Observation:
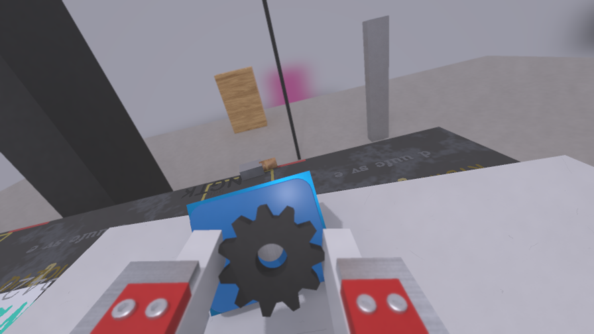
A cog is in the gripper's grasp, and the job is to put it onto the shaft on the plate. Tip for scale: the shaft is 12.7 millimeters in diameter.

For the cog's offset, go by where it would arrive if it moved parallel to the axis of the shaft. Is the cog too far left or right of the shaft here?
right

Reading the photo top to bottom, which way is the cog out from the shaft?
Toward the bottom

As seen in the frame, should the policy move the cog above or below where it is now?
Above

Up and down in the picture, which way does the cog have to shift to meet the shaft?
Up
